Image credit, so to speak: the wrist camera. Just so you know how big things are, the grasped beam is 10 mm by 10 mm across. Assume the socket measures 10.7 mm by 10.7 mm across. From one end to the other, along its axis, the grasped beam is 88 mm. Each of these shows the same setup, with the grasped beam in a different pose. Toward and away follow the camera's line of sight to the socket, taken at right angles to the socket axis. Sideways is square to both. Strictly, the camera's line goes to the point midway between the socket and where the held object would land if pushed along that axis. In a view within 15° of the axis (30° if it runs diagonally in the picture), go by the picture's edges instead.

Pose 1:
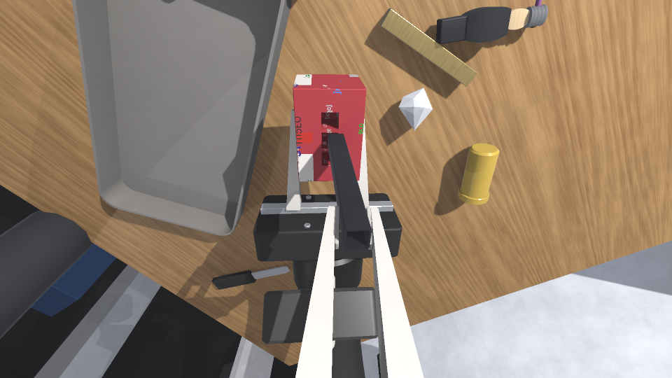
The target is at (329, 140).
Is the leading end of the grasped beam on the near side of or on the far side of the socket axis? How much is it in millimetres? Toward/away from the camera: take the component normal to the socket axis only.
Far side, 0.6 mm
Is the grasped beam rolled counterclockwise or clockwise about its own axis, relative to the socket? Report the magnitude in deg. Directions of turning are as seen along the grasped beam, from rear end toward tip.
0°
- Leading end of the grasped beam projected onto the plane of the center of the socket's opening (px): (335, 140)

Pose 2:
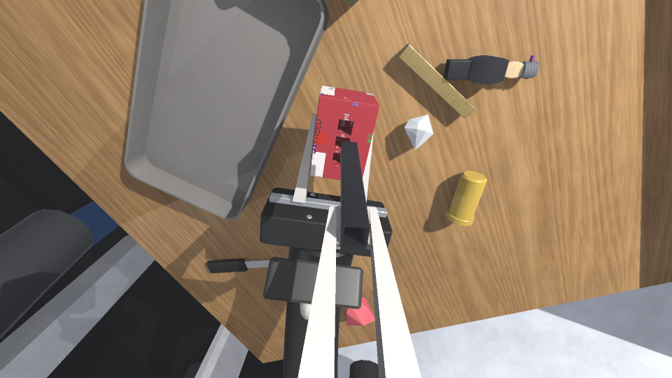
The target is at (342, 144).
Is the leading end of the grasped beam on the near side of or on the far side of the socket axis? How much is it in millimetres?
Near side, 6.9 mm
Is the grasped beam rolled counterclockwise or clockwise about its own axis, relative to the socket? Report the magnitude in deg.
Counterclockwise, 4°
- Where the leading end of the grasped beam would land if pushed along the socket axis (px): (347, 134)

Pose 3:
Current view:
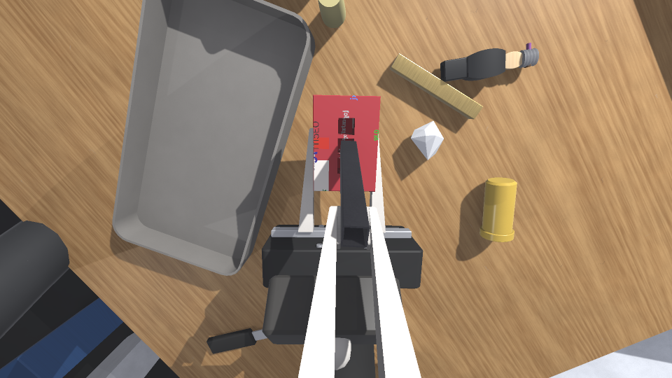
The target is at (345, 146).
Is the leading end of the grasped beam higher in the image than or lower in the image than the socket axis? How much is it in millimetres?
Lower, 0.7 mm
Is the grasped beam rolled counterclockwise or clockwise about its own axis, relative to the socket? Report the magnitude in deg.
Clockwise, 2°
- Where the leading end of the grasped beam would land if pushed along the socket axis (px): (348, 147)

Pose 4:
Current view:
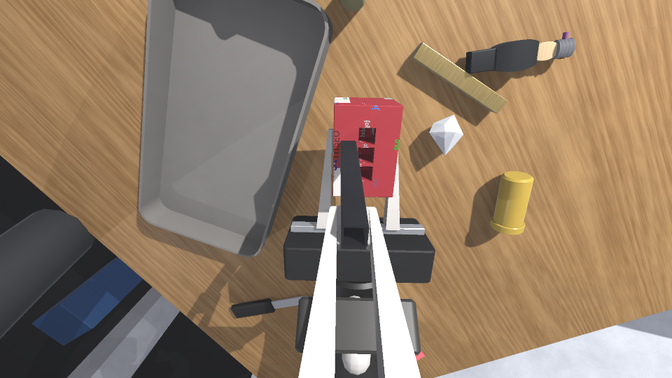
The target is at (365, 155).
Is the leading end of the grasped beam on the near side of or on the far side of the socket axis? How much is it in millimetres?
Near side, 7.6 mm
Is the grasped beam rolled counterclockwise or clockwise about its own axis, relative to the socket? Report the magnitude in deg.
0°
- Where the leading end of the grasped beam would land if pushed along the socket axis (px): (348, 147)

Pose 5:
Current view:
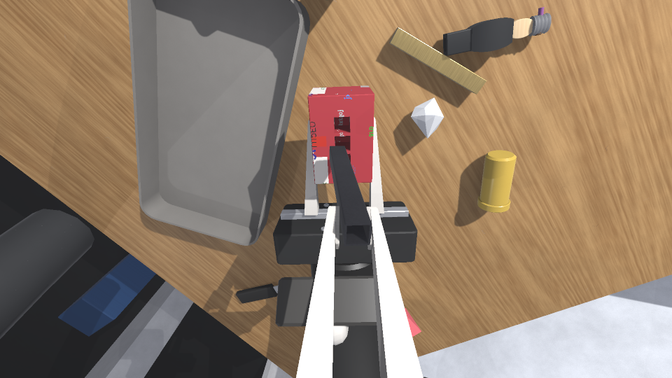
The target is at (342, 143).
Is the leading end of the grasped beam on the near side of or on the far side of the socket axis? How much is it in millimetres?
Far side, 2.7 mm
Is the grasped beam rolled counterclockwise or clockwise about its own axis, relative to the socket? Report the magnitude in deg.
Clockwise, 3°
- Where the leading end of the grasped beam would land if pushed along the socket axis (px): (337, 147)

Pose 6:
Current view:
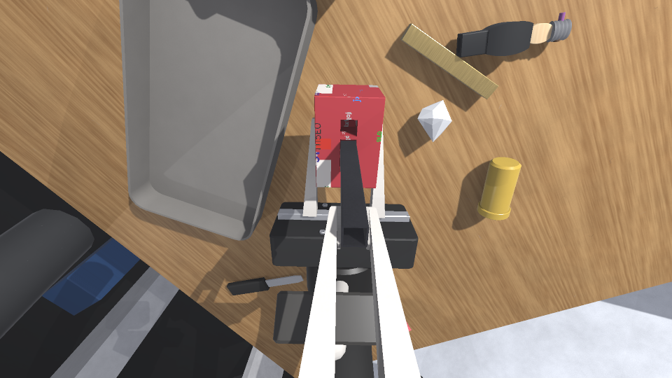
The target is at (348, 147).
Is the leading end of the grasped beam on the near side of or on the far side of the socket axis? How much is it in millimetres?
0.0 mm
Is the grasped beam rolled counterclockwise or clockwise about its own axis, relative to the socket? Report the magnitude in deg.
0°
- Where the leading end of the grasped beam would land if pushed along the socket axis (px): (348, 147)

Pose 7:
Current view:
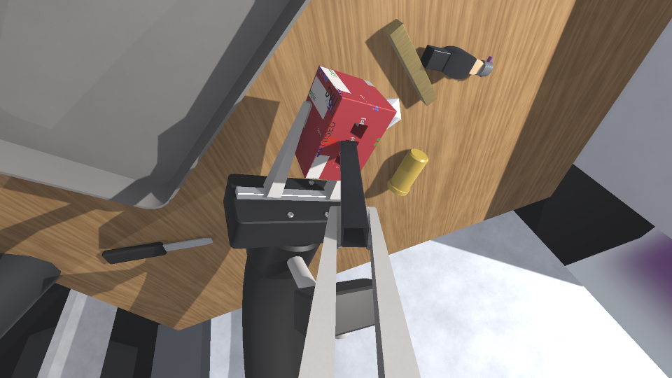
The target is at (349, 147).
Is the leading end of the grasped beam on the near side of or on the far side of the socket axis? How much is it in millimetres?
Near side, 4.1 mm
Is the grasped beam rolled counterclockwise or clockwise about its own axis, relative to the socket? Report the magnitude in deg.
Counterclockwise, 21°
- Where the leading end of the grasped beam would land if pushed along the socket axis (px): (345, 144)

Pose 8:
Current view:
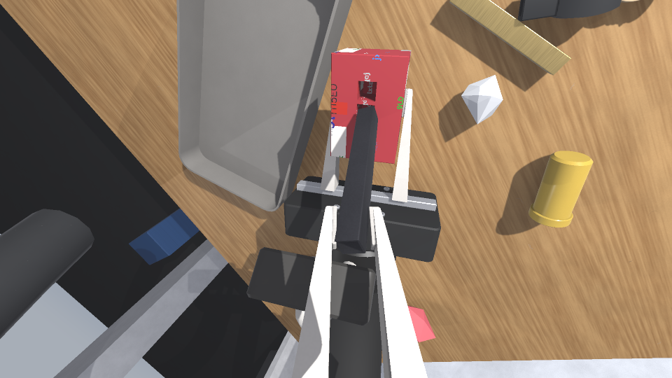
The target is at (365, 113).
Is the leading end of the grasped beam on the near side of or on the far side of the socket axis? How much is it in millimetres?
Near side, 0.9 mm
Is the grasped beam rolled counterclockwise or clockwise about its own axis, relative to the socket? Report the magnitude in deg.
Counterclockwise, 18°
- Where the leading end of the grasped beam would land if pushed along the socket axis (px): (368, 113)
